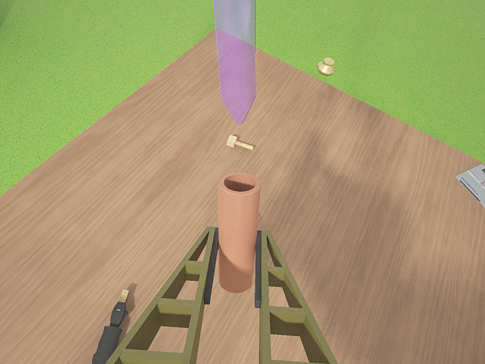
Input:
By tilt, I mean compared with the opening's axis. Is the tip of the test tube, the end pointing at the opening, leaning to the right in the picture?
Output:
Yes
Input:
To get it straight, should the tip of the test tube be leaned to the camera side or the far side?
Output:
Lean it 10.5° to the camera side.
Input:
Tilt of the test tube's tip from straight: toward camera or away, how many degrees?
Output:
Away, 10.5°
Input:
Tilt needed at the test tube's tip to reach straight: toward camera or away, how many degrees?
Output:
Toward, 10.5°
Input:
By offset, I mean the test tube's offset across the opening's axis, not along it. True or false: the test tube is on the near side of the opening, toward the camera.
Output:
True
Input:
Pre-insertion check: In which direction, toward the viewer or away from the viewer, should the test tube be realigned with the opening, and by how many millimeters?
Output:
Away from the viewer, 1.3 mm
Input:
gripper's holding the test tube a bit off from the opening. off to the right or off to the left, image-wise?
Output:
to the left
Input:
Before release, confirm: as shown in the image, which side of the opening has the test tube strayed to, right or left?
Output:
Left
